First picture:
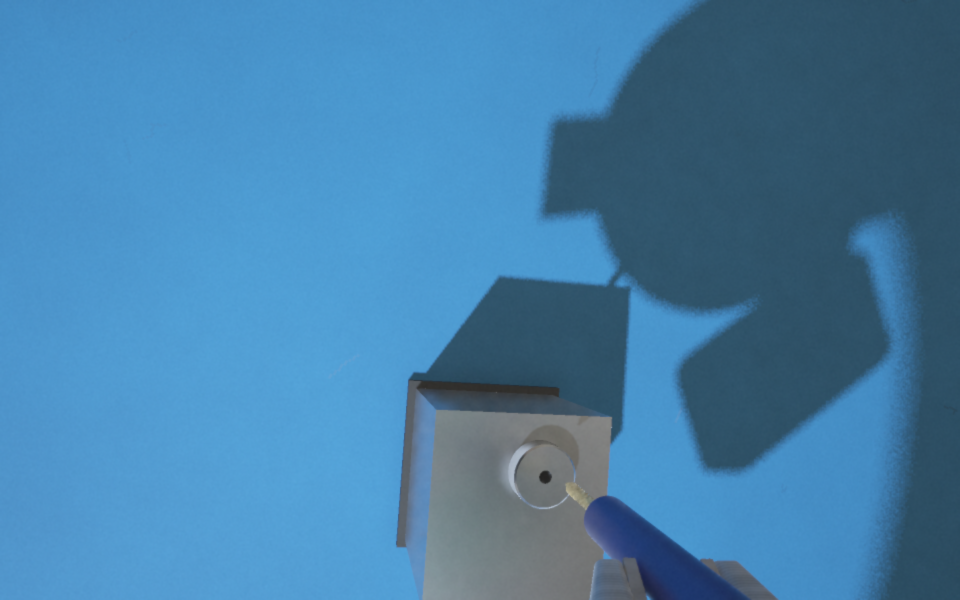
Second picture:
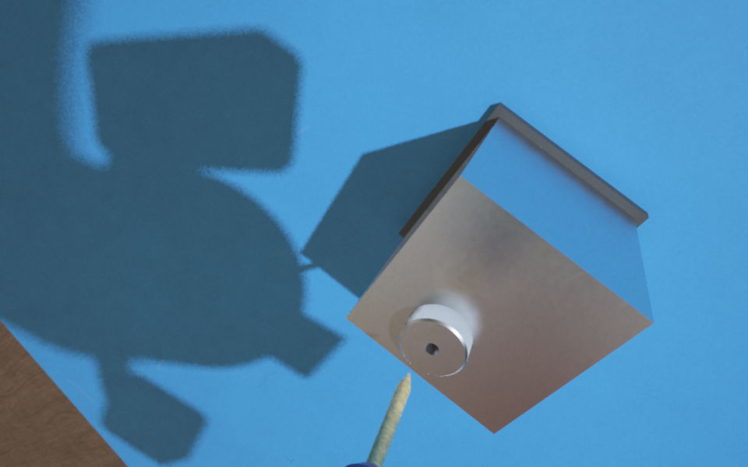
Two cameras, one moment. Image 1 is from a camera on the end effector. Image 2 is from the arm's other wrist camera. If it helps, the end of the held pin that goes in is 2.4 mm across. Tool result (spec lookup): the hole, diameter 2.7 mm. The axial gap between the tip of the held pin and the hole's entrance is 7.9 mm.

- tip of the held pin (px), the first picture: (566, 483)
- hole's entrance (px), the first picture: (545, 477)
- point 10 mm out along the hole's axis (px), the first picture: (561, 489)
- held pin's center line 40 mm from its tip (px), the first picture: (655, 562)
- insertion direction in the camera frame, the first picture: [-0.20, 0.03, 0.98]
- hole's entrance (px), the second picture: (431, 349)
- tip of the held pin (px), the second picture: (409, 373)
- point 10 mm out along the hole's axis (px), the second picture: (416, 385)
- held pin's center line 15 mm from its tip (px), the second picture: (382, 442)
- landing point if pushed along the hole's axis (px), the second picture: (422, 345)
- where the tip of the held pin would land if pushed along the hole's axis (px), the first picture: (553, 473)
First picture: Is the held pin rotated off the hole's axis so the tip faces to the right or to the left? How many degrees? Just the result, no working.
right, 3 degrees
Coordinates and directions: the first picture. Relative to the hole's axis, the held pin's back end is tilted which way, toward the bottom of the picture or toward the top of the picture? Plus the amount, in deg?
0 degrees
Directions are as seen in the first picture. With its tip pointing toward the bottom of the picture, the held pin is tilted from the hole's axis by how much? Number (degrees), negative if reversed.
0
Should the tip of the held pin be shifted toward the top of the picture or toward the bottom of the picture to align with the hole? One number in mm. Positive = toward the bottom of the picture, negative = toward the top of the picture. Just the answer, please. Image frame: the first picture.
0.6
